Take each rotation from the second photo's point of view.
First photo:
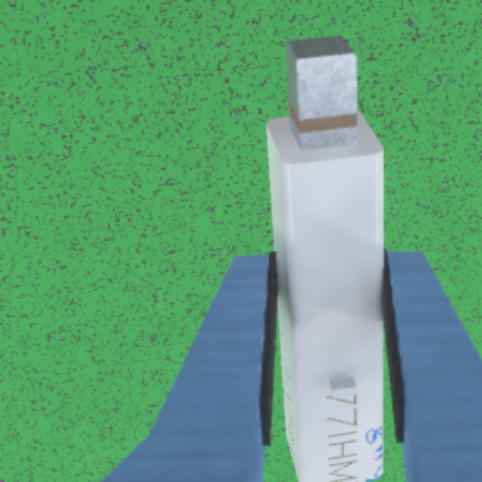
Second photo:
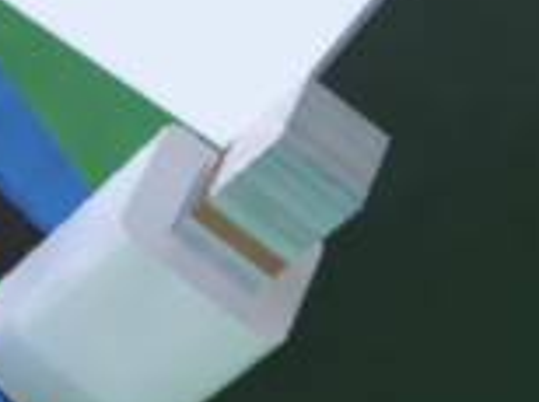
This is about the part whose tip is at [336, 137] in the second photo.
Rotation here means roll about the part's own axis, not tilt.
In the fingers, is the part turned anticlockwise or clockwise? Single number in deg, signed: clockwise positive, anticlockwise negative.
-12
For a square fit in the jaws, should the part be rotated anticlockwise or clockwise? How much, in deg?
Clockwise, 12°
